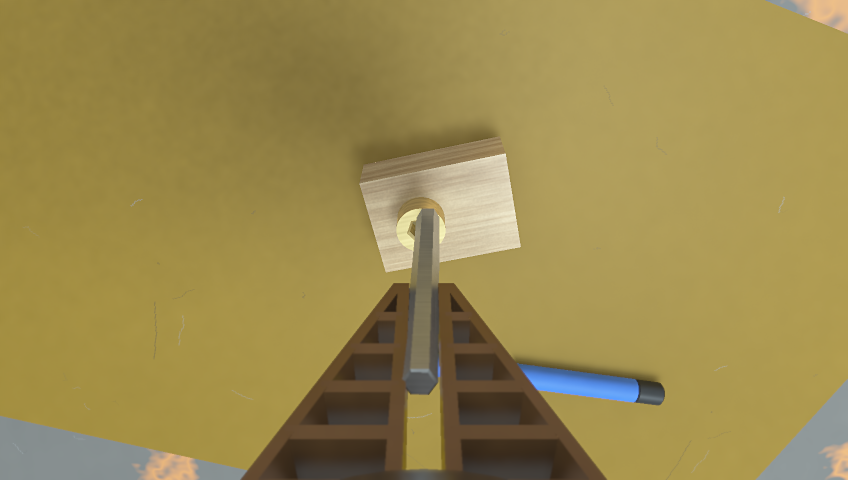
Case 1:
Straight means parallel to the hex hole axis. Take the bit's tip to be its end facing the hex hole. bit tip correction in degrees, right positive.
-1.6
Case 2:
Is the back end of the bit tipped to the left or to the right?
left
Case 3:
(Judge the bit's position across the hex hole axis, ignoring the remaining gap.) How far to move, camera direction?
8.5 mm away from the camera.
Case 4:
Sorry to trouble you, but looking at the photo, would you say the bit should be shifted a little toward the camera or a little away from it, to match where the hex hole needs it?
away
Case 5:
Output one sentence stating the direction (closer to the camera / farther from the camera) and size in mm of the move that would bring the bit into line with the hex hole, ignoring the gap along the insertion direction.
Move it 8.5 mm farther from the camera.
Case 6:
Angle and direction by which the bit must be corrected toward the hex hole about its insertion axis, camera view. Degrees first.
12.4° counterclockwise
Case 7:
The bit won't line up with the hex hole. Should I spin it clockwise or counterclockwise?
Spin it 12.4° counterclockwise.
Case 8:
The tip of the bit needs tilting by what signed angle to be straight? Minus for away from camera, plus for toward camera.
+3.5°
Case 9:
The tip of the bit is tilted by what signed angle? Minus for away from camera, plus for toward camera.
-3.5°
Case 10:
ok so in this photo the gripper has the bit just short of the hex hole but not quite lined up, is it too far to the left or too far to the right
too far to the right
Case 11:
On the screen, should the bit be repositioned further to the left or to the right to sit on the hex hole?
It should be repositioned further to the left.
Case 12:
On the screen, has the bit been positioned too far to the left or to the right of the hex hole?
It has been positioned too far to the right.
